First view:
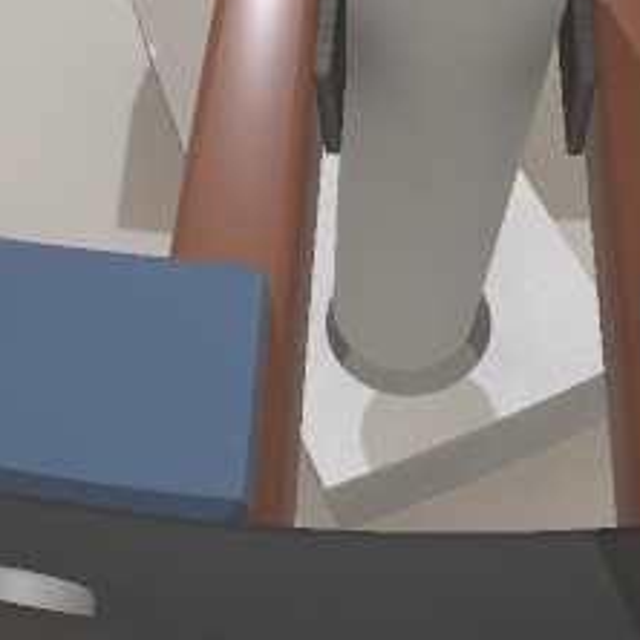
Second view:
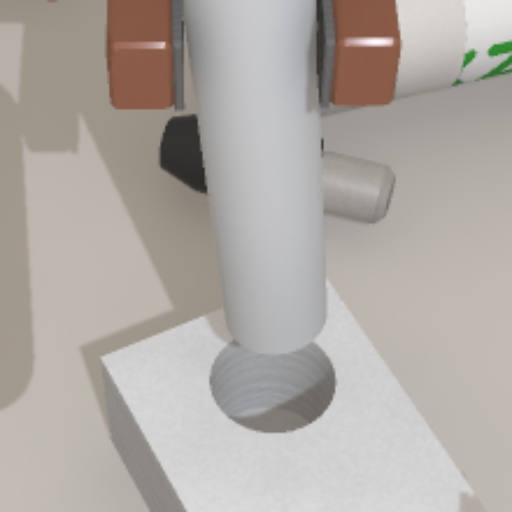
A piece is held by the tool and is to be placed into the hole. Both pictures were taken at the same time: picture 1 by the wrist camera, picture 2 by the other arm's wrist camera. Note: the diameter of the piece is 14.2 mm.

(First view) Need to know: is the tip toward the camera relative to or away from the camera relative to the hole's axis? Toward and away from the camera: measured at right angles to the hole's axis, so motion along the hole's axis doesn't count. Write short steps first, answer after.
The first view: tip at [403, 307], hole at [408, 322]
The second view: tip at [275, 313], hole at [272, 380]
Let g be the gap along the axis, d the offset away from the first view's camera, and s the offset to the right in the first view
s ≈ -0.4 mm
In the first view it looks 1.6 mm out along the axis: 0.39 g + 0.92 d = 1.6
In the second view it looks 9.2 mm out along the axis: 0.57 g - 0.81 d - 0.14 s = 9.2
Solving: g = 11.6 mm, d = -3.2 mm
=> toward
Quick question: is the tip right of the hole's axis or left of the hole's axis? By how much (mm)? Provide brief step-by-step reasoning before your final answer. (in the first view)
Tip at [403, 307], hole at [408, 322]
Gap along the axis ≈ 11.6 mm
Pushed straight in, it lands at [406, 347]
Its miss has a component of 3.6 px left
Scale that way ≈ 9.18 px/mm
Offset = 3.6 / 9.18 = 0.4 mm
=> left, 0.4 mm
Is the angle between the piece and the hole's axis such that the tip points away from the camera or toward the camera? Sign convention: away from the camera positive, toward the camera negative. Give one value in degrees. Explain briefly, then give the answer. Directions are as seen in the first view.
If it were straight, the piece would be seen about 24° from end-on
It's seen about 23° from end-on
Its rear end leans 24 - 23 = 1° toward the camera, so its tip points away from the camera
=> 1
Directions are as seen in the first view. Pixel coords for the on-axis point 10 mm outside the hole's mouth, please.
[406, 285]
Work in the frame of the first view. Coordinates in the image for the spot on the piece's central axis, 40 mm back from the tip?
[438, 96]
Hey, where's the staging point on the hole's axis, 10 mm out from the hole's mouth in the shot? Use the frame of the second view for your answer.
[275, 338]
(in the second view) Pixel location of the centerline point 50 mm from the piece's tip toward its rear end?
[251, 26]
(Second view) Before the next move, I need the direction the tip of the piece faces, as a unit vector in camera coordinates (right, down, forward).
[0.09, 0.51, 0.85]
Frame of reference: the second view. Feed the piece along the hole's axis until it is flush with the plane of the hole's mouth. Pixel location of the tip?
[272, 361]
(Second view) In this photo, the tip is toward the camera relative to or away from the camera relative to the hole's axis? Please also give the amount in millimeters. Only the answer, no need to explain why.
away, 3.2 mm
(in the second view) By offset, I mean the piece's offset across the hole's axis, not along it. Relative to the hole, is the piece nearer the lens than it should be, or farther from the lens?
Farther
